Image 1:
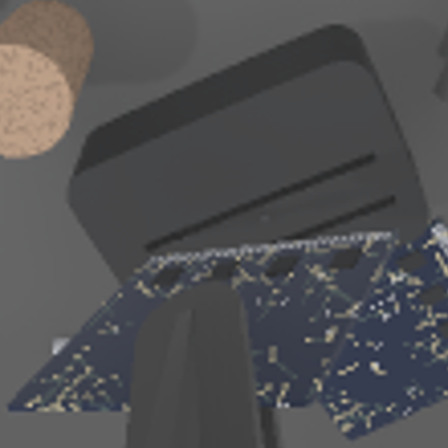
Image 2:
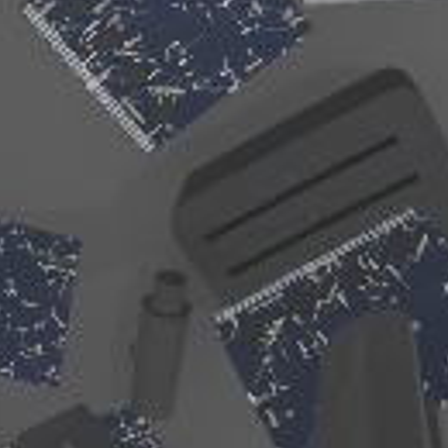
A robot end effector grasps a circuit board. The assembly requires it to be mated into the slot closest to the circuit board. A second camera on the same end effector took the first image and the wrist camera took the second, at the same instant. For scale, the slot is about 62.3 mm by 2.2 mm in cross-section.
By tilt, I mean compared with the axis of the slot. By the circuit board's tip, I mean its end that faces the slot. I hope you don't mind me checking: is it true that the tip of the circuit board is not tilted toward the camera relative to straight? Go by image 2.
No
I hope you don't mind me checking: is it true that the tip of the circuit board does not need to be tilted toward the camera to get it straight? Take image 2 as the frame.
Yes
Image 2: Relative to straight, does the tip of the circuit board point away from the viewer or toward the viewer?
toward
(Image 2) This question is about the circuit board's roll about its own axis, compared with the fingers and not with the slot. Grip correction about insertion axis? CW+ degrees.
-6.0°
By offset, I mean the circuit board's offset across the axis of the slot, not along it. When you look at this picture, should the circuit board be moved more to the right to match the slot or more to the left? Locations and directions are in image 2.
right
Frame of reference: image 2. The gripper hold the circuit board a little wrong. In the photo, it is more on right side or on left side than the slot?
Left side
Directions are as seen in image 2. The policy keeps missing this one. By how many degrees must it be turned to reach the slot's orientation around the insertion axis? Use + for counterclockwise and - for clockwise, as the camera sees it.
7.7°
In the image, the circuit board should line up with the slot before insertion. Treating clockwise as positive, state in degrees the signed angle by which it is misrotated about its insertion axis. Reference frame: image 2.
+7.7°
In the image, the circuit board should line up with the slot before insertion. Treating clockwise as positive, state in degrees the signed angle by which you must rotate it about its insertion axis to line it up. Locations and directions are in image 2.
-7.7°
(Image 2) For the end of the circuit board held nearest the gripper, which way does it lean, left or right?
right
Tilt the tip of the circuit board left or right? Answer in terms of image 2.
Right
